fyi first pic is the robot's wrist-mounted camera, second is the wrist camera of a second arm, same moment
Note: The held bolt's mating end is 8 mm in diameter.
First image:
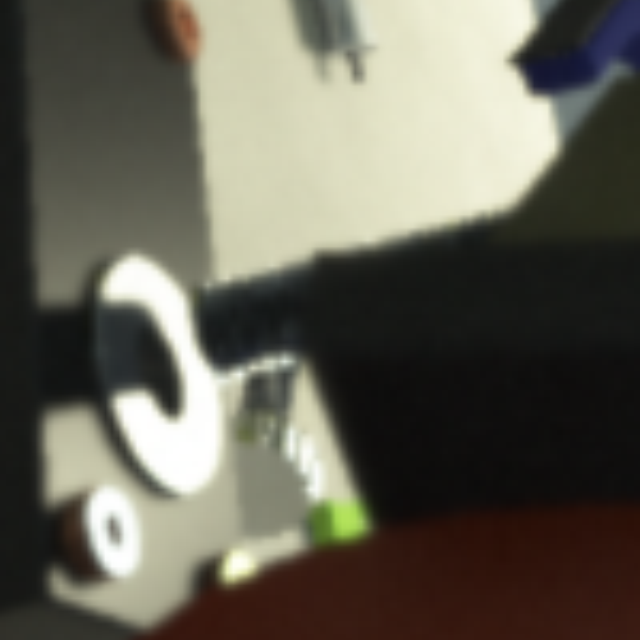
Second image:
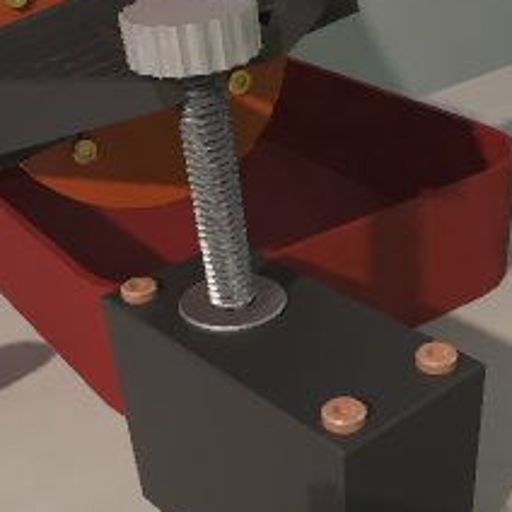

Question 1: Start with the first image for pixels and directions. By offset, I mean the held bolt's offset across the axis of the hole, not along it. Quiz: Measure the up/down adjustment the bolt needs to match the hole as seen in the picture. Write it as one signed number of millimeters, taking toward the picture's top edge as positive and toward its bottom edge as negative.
-2.1 mm
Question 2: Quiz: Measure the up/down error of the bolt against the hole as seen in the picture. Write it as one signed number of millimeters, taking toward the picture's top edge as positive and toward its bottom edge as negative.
+2.1 mm
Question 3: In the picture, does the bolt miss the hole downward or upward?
It misses upward in the picture.
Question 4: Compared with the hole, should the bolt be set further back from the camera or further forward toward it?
Further forward
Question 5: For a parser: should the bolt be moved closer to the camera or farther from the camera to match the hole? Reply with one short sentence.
It should be moved closer to the camera.
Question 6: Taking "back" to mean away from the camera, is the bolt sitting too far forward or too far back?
too far back
